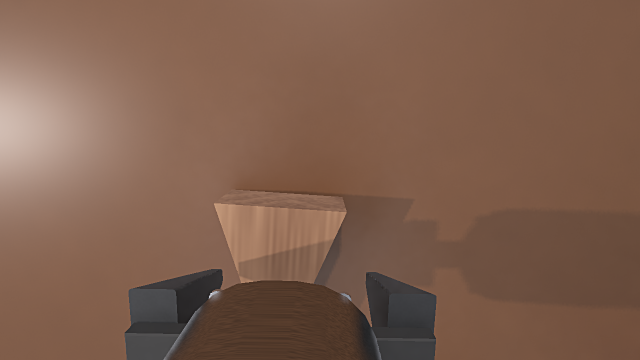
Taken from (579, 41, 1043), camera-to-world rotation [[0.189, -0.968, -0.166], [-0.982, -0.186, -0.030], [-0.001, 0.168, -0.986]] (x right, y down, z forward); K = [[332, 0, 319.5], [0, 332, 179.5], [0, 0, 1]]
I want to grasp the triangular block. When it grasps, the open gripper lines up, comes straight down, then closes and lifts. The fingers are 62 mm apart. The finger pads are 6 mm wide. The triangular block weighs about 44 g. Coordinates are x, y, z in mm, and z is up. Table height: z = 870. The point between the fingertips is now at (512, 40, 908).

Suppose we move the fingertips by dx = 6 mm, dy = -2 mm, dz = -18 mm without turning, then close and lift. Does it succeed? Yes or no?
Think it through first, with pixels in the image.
Open fingertips: (239, 248) and (367, 250)
Their height above the table: 20 mm
Way in: a finger hits the triangular block at (233, 260).
Answer: No
